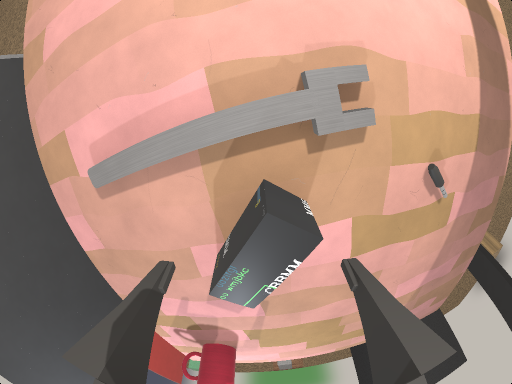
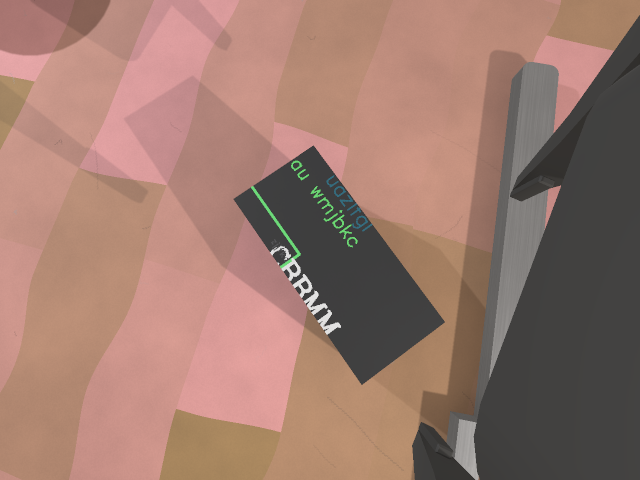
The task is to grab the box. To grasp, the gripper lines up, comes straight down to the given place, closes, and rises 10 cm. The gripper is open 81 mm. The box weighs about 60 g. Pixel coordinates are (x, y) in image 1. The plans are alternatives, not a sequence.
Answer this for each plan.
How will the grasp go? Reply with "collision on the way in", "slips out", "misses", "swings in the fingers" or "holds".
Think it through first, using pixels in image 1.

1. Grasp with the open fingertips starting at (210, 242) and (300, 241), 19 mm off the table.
Way in: clear.
The fingers overlap it by 35 mm from their tips.
Width at the pads: 55 mm
Once gripped, the pads press on it about 20° from head-on.
Weight: about 60 g
Center of mass: (258, 249), 1 mm horizontally from the middle of where it's gripped
The pads can hold that.
Answer: holds

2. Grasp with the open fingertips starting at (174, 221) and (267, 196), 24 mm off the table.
Way in: a finger hits the box at (272, 215).
Answer: collision on the way in

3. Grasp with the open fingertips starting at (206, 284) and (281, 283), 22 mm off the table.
Way in: clear.
The fingers overlap it by 31 mm from their tips.
They meet a corner or a slope.
That's too steep for friction to hold.
Answer: slips out

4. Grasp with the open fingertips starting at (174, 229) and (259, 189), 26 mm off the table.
Way in: a finger hits the box at (267, 212).
Answer: collision on the way in

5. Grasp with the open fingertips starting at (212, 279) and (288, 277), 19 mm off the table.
Way in: clear.
The fingers overlap it by 34 mm from their tips.
They meet a corner or a slope.
That's too steep for friction to hold.
Answer: slips out
